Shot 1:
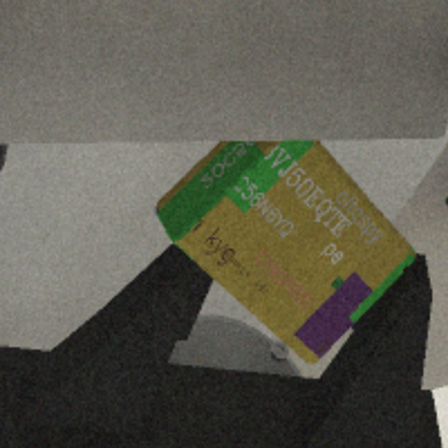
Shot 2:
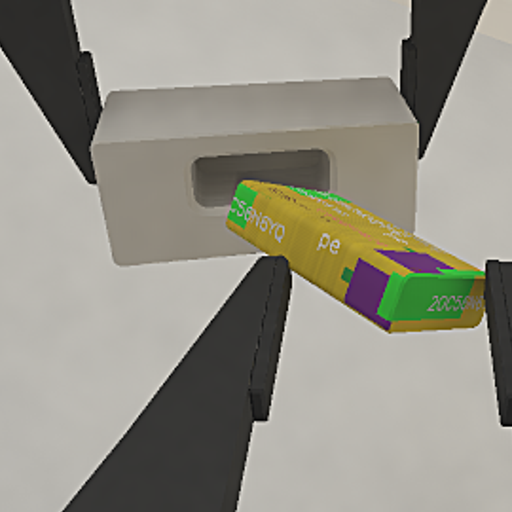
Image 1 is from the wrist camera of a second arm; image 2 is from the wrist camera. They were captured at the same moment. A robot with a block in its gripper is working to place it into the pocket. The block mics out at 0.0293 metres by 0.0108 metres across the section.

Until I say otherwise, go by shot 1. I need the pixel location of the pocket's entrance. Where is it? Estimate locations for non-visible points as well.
(200, 79)
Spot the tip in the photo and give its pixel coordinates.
(224, 163)
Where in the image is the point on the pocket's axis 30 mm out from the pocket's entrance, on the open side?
(202, 197)
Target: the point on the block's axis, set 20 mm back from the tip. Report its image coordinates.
(284, 224)
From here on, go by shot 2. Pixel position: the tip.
(285, 210)
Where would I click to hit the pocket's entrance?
(262, 181)
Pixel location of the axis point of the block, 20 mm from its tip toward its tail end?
(348, 247)
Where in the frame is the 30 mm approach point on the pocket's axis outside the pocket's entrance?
(271, 252)
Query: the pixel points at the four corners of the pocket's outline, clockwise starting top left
(188, 161), (330, 150), (331, 200), (195, 212)
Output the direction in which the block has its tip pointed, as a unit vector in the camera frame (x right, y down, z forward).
[-0.72, -0.36, 0.60]
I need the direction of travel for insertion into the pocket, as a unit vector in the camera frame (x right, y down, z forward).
[-0.22, -0.50, 0.84]
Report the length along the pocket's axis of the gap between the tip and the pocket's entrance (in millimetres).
18
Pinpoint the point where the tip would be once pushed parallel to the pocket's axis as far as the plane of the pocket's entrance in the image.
(278, 171)
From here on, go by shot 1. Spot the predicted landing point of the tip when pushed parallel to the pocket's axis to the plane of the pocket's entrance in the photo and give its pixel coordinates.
(224, 90)
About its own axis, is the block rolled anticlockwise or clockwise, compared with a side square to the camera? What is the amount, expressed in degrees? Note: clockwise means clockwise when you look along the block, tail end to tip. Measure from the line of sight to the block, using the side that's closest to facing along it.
5 degrees anticlockwise
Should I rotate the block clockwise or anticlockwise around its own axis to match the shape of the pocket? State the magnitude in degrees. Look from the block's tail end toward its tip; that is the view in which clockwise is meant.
28 degrees anticlockwise
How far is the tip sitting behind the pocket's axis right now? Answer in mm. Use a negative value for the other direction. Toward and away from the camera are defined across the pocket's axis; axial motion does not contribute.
-2
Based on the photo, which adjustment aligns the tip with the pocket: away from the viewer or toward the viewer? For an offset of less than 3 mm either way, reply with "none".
none
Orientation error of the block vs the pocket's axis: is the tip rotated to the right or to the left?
left
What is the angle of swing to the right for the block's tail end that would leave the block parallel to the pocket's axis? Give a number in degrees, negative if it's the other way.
-33
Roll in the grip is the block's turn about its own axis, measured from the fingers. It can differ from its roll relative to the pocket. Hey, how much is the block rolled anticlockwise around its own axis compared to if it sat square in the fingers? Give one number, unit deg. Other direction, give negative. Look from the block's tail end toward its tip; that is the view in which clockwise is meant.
-27
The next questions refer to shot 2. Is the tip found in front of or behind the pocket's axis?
in front
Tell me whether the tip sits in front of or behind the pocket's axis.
in front
